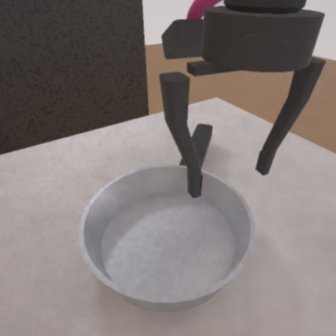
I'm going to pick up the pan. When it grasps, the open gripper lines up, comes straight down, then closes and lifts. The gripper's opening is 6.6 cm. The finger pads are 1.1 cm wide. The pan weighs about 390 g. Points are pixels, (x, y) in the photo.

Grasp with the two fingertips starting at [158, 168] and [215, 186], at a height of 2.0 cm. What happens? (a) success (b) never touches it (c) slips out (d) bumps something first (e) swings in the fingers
d
